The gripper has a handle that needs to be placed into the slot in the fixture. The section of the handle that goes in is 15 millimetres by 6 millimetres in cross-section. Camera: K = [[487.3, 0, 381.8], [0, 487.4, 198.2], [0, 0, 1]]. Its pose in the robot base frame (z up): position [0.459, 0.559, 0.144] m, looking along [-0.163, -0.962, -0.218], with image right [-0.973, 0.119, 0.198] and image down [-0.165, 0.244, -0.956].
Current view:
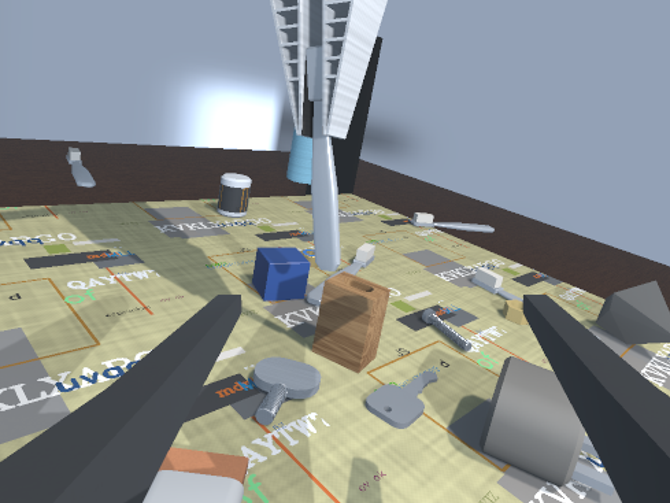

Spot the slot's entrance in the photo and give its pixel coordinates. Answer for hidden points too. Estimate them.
(358, 285)
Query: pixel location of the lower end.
(328, 269)
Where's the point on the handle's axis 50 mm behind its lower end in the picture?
(323, 174)
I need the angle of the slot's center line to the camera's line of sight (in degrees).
67°
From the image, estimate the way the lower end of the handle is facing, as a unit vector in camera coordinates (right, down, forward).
[0.03, 0.99, 0.17]
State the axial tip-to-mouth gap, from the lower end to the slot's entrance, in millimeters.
6.1 mm
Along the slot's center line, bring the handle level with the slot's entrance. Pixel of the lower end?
(326, 280)
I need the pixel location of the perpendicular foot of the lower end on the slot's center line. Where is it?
(360, 274)
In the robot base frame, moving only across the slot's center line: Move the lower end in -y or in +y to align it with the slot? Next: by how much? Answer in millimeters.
+y, 0.4 mm
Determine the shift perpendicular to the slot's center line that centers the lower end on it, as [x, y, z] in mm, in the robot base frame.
[-17.1, 0.4, 0.0]
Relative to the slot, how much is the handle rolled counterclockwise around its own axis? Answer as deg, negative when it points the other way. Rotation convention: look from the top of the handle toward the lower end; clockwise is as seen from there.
-4
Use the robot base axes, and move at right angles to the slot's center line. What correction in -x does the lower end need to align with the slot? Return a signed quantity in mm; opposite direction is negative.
17.1
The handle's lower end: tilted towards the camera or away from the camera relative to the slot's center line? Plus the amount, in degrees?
Towards, 3°
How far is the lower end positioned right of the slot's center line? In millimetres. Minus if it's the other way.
-17.0
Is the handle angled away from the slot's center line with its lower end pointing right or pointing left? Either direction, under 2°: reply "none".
Right
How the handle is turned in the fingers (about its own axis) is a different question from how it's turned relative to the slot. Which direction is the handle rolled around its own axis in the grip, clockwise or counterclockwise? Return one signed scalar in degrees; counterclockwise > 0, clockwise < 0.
-4
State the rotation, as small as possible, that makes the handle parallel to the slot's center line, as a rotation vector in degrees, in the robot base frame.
[-5, -13, 0]
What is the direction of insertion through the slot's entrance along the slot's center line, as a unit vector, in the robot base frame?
[0.00, 0.00, -1.00]
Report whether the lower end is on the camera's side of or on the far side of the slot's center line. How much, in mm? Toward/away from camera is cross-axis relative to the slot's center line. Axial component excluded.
Camera's side, 1.6 mm
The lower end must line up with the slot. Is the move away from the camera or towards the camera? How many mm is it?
Away, 1.6 mm
